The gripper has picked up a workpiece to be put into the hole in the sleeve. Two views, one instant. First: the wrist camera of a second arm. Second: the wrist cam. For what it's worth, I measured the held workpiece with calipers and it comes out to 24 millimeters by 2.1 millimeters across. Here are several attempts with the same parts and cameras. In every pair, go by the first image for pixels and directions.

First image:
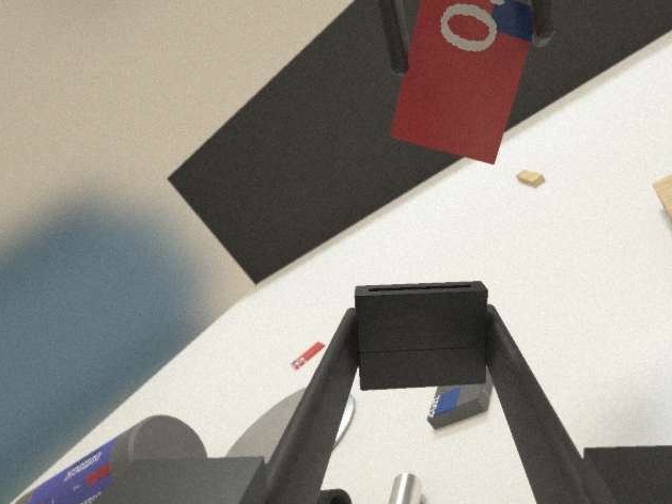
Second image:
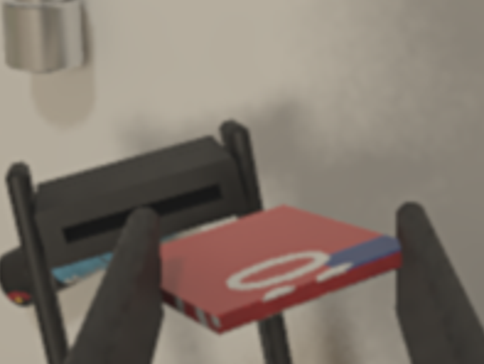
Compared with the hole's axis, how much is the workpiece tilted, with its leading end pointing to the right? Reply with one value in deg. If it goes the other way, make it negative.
-15.7
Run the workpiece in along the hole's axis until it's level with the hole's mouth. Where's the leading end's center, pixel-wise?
(443, 285)
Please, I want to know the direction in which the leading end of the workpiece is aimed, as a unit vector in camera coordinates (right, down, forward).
[-0.25, 0.92, 0.30]
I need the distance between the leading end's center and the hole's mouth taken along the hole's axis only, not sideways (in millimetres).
30.9

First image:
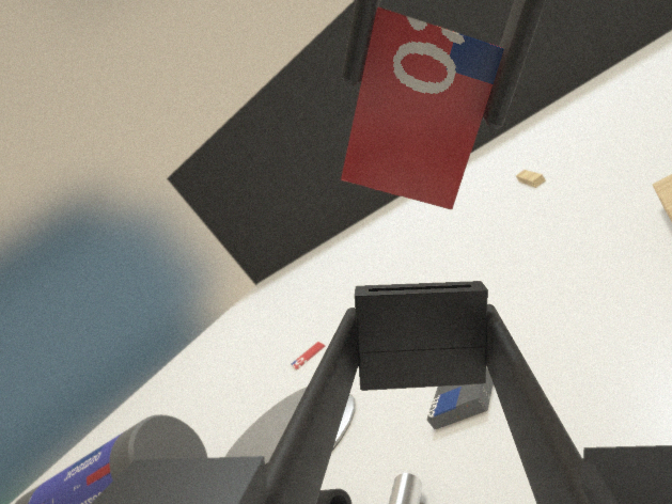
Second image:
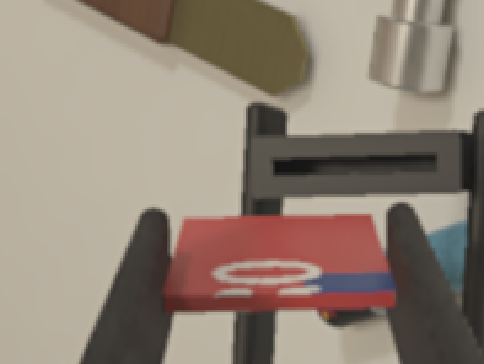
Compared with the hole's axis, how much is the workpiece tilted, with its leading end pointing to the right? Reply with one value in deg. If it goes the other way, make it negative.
-16.7
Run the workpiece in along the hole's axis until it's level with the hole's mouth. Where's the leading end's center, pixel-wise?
(400, 297)
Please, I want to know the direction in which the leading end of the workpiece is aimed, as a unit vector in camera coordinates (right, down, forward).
[-0.28, 0.84, 0.47]
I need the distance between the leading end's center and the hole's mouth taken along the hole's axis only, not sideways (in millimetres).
22.6

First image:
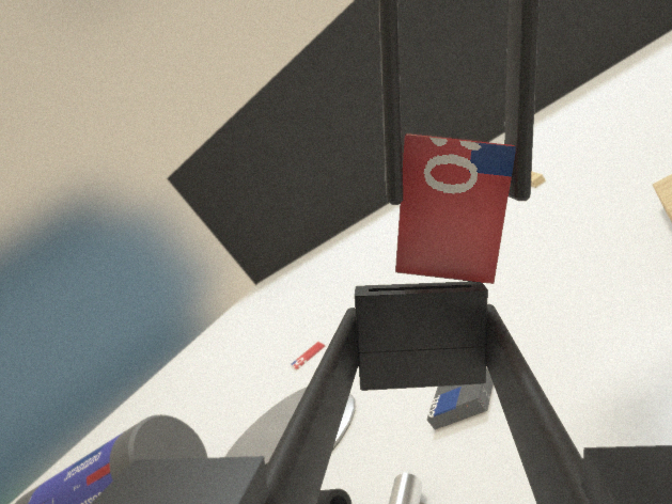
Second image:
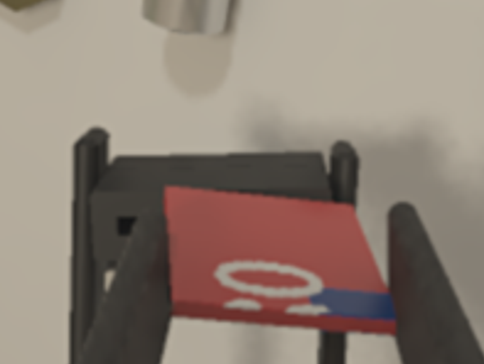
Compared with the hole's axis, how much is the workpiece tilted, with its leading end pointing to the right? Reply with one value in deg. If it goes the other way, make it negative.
-6.3
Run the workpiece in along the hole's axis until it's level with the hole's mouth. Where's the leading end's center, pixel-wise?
(444, 283)
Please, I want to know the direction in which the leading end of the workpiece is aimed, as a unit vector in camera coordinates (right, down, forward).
[-0.09, 0.89, 0.45]
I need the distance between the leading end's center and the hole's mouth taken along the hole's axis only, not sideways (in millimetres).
1.6

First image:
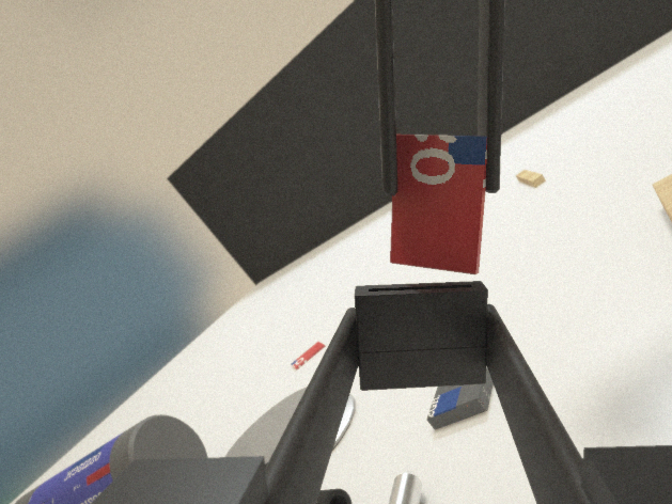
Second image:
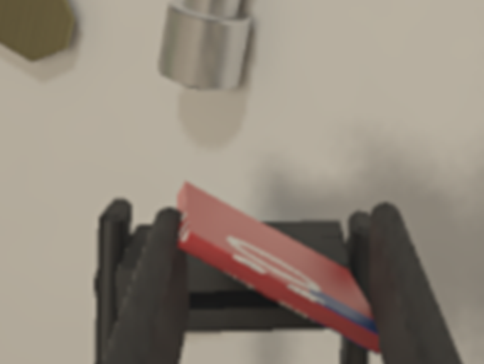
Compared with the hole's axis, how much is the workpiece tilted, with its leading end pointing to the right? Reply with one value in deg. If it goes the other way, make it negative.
-4.1
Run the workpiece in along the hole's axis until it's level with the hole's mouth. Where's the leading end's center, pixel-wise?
(433, 277)
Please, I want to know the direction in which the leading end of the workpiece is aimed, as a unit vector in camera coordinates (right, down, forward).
[-0.06, 0.96, 0.26]
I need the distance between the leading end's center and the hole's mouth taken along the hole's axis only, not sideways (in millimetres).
2.4

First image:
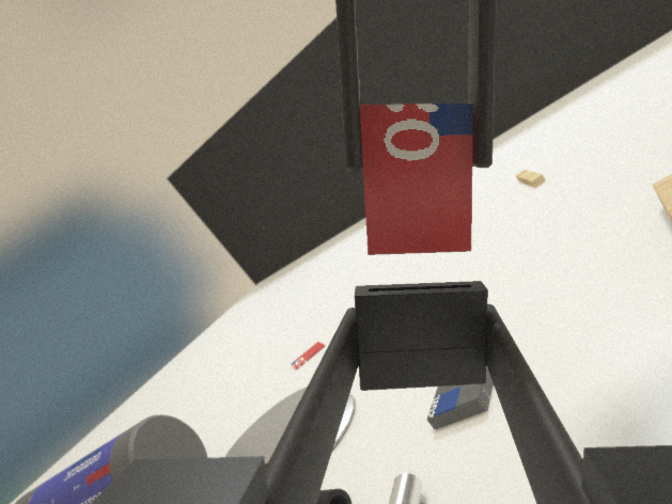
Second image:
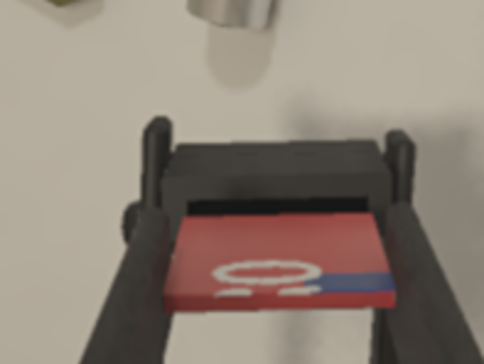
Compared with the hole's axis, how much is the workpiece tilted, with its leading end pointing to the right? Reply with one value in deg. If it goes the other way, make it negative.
0.0
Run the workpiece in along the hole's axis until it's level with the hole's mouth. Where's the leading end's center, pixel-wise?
(420, 288)
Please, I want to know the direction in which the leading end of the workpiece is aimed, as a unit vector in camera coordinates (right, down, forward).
[0.02, 0.95, 0.32]
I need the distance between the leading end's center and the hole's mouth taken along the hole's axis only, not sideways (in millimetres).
8.5

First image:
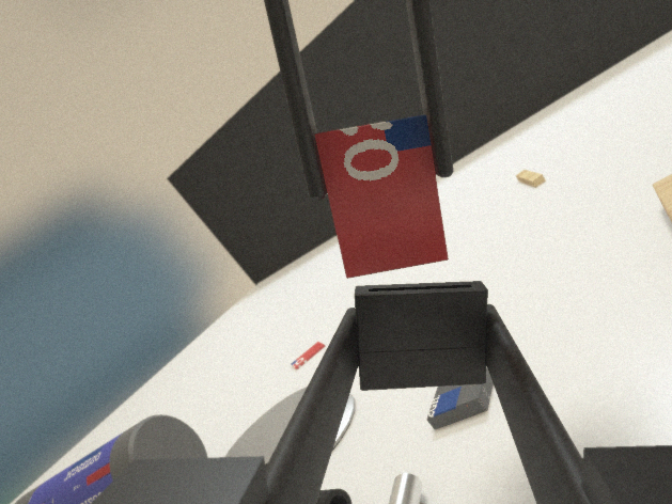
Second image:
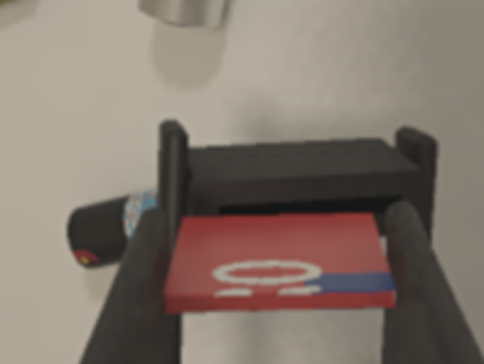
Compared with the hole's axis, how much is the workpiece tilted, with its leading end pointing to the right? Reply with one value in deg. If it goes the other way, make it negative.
8.4
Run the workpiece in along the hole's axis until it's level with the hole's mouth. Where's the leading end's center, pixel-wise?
(398, 289)
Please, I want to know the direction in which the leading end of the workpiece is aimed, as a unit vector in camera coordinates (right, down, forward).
[0.16, 0.93, 0.33]
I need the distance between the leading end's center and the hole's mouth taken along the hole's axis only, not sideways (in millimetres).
5.0
